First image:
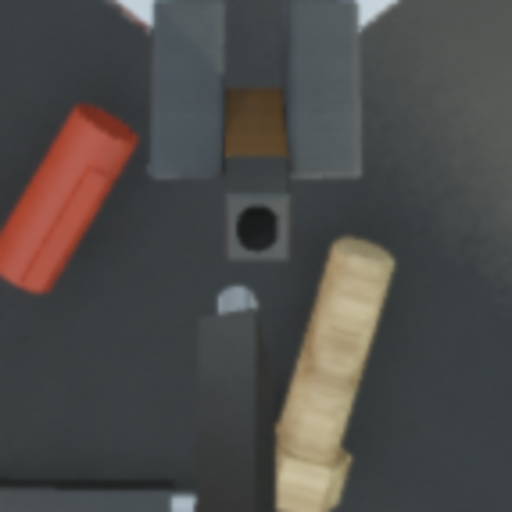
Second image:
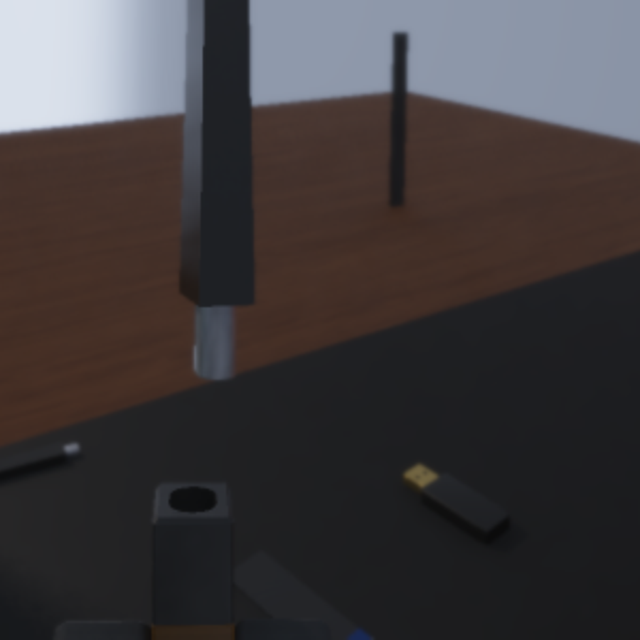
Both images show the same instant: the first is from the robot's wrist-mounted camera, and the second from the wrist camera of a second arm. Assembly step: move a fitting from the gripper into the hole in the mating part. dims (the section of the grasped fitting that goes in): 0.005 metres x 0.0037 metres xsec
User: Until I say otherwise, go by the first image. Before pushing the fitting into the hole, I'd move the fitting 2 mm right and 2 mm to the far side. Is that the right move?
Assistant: No. That move goes the wrong way. Twist the fitting 13° clockwise, as seen from its tail end. Move the fitting 2 mm right and 2 mm to the near side. Then slide it straight in.
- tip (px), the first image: [238, 306]
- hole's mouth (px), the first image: [257, 228]
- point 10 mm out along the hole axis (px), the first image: [259, 286]
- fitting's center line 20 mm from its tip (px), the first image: [237, 455]
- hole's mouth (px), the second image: [193, 499]
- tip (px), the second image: [215, 373]
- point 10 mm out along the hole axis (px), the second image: [193, 379]
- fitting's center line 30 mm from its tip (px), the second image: [216, 64]
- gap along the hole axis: 10 mm
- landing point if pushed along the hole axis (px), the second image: [215, 488]
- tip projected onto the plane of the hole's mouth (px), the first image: [237, 248]
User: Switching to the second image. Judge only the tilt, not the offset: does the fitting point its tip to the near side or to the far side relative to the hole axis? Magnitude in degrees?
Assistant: near side, 1°
